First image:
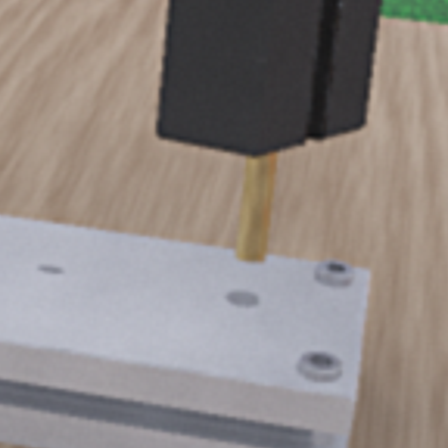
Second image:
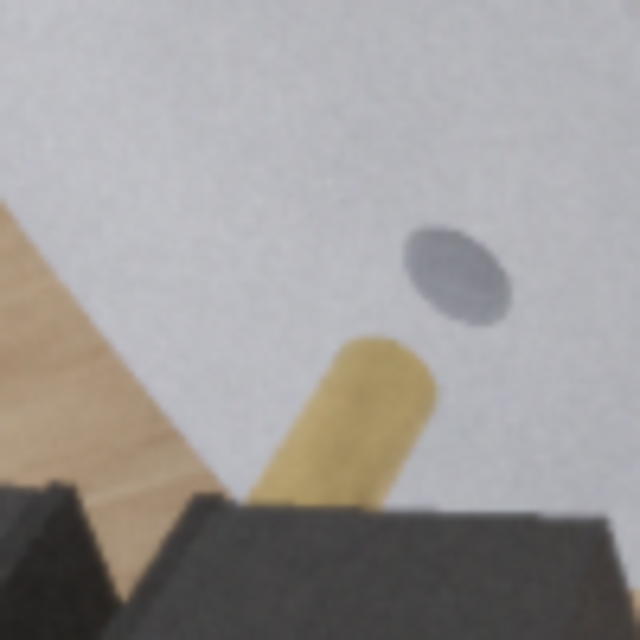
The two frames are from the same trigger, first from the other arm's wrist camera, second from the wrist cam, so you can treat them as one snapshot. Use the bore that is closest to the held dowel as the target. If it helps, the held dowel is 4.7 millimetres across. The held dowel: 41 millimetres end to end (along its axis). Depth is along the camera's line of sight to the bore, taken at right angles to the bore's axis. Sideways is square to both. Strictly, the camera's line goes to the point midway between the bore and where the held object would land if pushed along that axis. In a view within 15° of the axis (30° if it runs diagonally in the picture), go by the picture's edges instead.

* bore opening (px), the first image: (243, 298)
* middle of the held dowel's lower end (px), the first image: (250, 258)
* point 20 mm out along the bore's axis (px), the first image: (259, 179)
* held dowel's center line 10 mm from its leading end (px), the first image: (257, 194)
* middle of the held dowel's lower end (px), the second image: (385, 382)
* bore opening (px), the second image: (457, 276)
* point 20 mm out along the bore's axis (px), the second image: (234, 589)
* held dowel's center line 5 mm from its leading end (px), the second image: (344, 451)
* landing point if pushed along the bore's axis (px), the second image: (458, 282)
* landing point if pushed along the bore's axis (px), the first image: (245, 299)

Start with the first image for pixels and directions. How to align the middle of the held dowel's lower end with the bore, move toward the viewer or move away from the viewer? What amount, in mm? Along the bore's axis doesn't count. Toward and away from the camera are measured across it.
0.2 mm away

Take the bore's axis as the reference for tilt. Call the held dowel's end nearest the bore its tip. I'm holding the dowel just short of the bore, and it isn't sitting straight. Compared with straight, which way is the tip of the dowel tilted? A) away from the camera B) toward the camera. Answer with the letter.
B

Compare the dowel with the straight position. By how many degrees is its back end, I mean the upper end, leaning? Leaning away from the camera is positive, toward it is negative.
+11°

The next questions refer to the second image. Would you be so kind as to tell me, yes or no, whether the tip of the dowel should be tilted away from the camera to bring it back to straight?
No

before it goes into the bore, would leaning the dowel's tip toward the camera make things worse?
no
